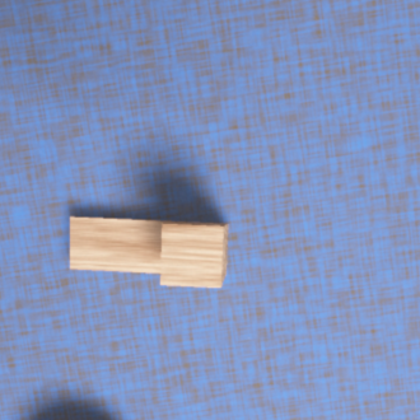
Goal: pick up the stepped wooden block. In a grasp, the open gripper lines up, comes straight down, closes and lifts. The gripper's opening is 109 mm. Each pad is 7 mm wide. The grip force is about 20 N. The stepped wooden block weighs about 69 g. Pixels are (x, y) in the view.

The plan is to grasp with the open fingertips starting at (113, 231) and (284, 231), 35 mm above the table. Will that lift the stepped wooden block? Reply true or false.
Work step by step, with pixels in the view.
Way in: clear.
The fingers overlap it by 30 mm from their tips.
Width at the pads: 35 mm
Once gripped, the pads press on it head-on.
Weight: about 69 g
Center of mass: (175, 249), 20 mm horizontally from the middle of where it's gripped
The pads can hold that.
Answer: true
